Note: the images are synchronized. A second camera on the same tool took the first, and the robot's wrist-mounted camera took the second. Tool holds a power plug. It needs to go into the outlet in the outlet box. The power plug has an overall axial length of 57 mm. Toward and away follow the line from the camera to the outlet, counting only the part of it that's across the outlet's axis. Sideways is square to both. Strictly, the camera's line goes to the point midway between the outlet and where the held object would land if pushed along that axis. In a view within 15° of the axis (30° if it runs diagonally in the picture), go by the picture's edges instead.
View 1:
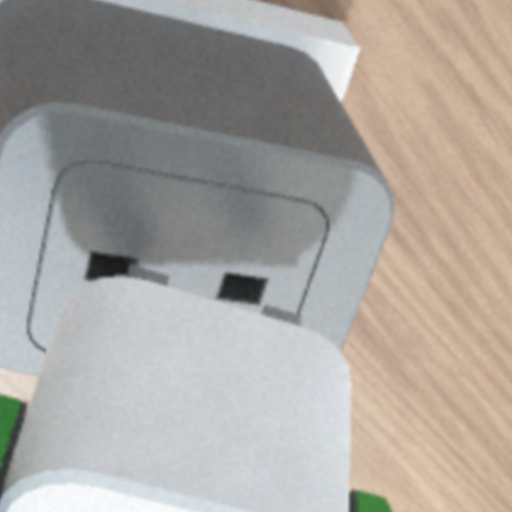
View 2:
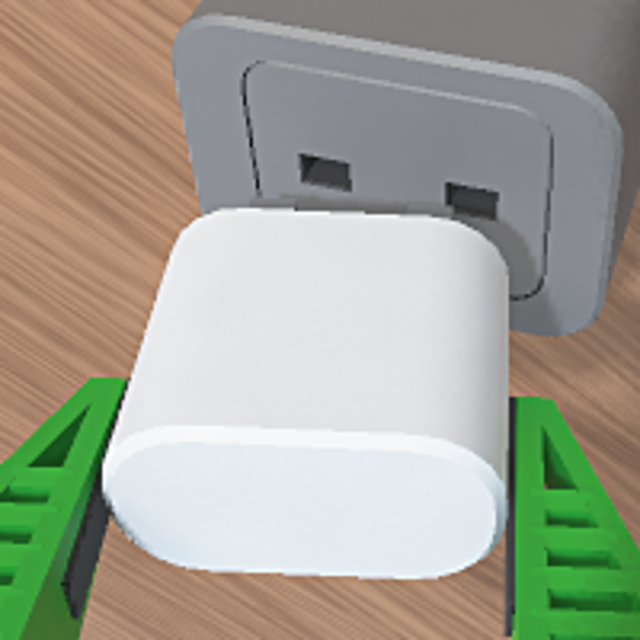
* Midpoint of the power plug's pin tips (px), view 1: [214, 297]
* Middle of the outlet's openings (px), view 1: [178, 279]
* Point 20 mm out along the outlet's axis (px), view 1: [198, 351]
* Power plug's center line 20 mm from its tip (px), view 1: [201, 377]
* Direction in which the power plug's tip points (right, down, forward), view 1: [0.02, -0.70, 0.72]
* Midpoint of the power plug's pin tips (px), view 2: [352, 211]
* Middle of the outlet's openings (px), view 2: [397, 187]
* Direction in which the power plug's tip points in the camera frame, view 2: [0.02, -0.70, 0.72]
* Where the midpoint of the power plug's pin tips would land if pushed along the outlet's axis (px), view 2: [365, 186]
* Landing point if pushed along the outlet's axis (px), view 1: [208, 278]
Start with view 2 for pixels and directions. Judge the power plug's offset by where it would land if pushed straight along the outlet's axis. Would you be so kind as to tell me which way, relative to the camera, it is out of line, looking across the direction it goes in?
Away from the camera
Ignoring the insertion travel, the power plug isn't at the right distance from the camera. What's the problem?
It's too far from the camera.
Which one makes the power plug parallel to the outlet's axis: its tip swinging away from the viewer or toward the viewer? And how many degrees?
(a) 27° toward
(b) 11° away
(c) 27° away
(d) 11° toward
d
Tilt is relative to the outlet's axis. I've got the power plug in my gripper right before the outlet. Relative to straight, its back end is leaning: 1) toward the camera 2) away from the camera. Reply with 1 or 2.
1
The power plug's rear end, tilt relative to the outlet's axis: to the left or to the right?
Right
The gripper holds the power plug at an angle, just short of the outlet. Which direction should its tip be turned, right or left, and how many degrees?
Right, 11 degrees
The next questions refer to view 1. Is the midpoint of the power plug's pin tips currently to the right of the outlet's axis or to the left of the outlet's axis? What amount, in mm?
4.8 mm right
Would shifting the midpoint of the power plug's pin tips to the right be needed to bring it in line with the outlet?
No
